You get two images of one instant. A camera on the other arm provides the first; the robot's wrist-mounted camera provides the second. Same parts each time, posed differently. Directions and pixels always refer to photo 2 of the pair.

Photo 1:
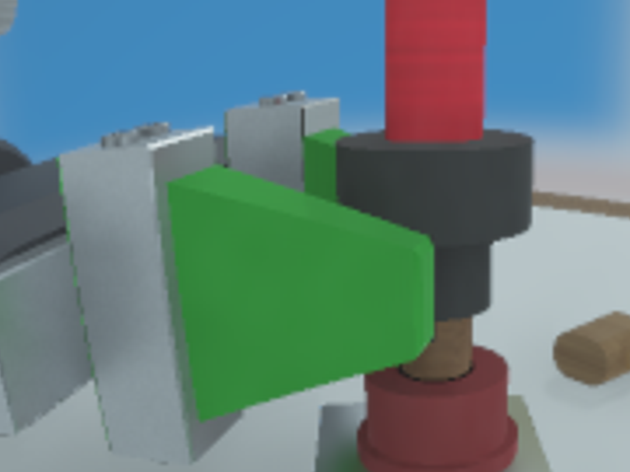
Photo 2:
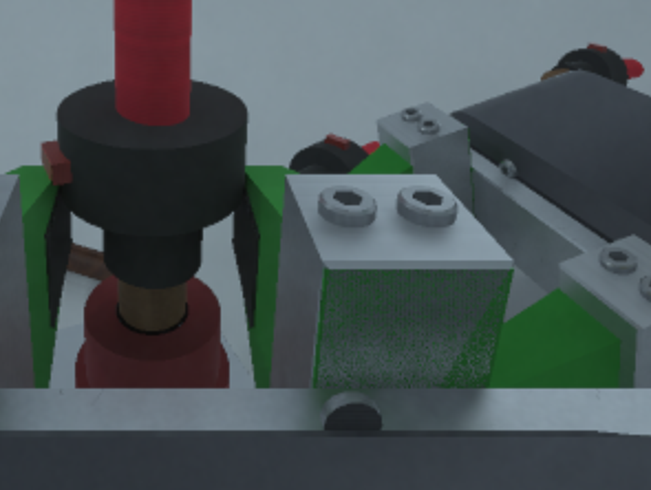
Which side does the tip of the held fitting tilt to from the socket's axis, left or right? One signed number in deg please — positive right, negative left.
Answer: 0
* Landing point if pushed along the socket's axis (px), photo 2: (152,308)

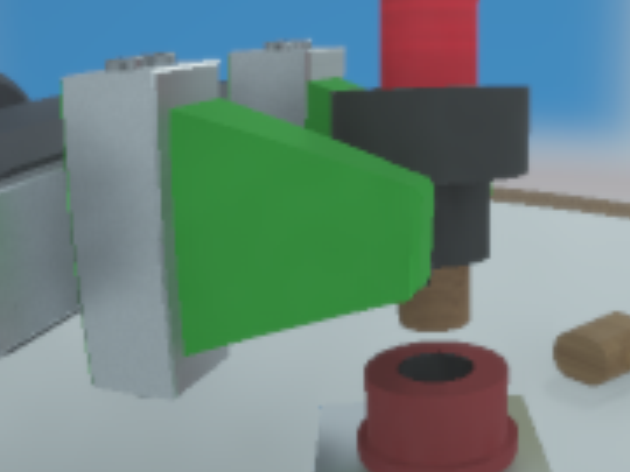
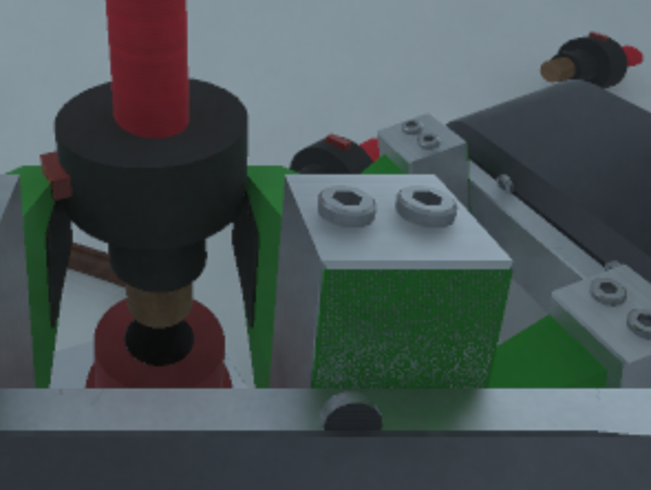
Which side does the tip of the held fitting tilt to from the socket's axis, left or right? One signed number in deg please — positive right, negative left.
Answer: 2
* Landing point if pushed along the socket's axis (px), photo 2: (159,337)

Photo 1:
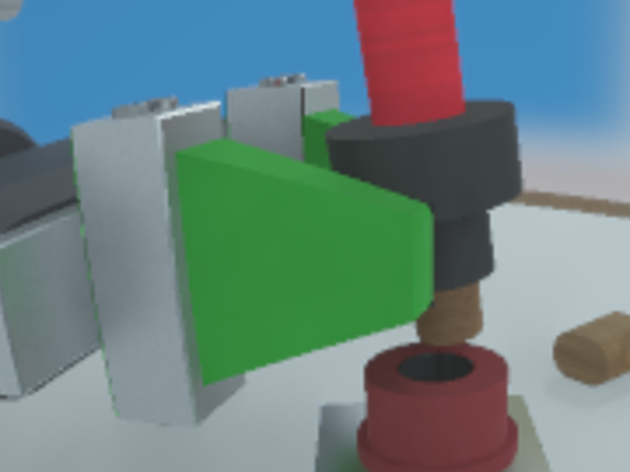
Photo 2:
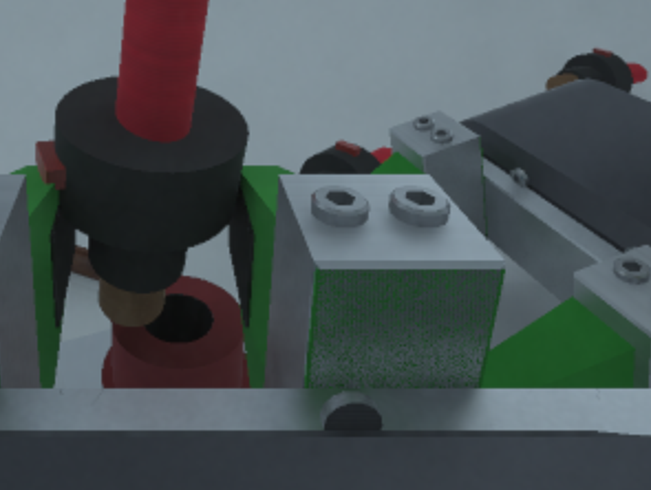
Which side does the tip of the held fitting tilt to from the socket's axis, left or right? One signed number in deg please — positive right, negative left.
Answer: -6
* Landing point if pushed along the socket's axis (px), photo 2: (131,316)

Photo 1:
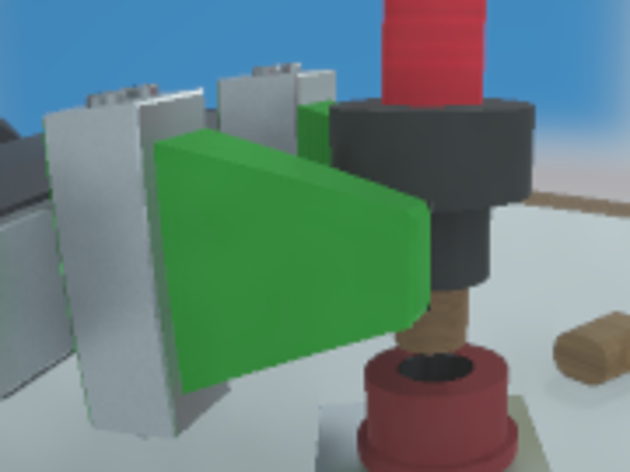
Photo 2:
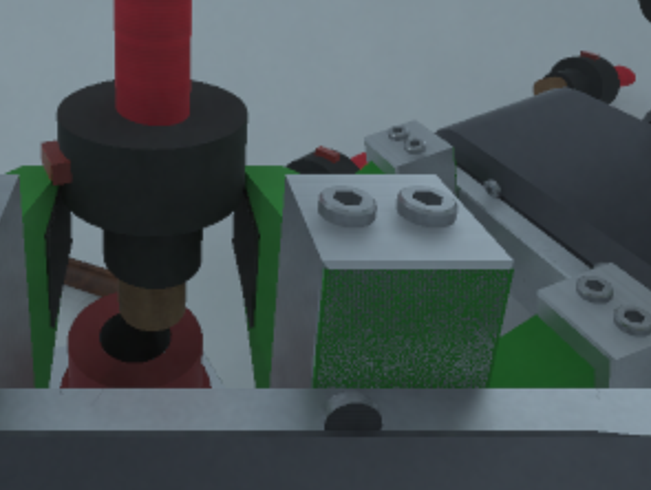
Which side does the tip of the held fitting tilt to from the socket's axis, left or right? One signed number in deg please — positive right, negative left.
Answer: 0
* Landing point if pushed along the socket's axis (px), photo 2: (152,334)
